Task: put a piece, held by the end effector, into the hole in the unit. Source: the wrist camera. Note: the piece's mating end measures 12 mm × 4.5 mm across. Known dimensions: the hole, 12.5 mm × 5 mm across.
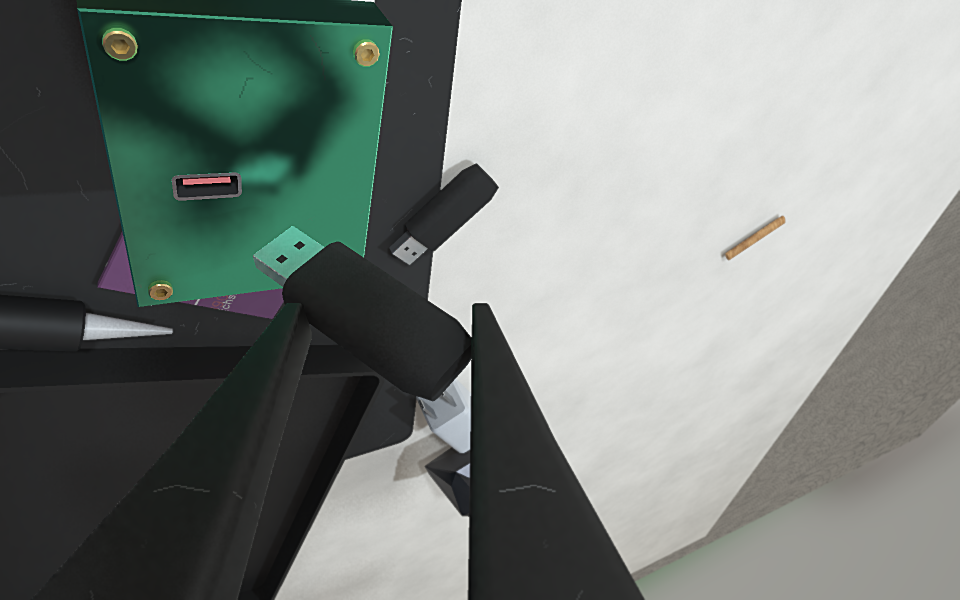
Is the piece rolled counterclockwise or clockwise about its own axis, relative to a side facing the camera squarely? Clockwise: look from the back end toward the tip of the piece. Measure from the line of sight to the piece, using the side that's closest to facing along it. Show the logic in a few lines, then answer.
Across its tip, its midline runs from (253, 261) to (293, 231)
Square to the camera, that would run from (258, 267) to (290, 225)
So it's rolled about 26° clockwise
=> Clockwise

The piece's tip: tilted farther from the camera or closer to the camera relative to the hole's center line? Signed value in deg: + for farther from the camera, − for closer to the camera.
-7

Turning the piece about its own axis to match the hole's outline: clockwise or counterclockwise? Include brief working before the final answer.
Across its tip, its midline runs from (253, 261) to (293, 231)
Matched to the hole, that would run from (253, 257) to (294, 235)
So it's rolled about 13° counterclockwise
=> Clockwise

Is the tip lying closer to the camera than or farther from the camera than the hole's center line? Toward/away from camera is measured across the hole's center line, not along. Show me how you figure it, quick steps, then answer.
Tip at (274, 246), hole at (207, 186)
Gap along the axis ≈ 11.4 mm
Pushed straight in, it lands at (263, 215)
Its miss has a component of 40.9 px farther from the camera
Scale that way ≈ 3.61 px/mm
Offset = 40.9 / 3.61 = 11.3 mm
=> Farther

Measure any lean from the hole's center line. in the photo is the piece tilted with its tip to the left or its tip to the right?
left
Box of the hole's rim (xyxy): [175, 175, 238, 197]
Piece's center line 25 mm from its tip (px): (356, 303)
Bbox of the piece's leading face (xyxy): [251, 224, 295, 267]
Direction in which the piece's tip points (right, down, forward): [-0.81, -0.52, 0.29]
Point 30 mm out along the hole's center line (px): (231, 276)
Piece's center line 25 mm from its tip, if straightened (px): (300, 323)
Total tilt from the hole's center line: 31°
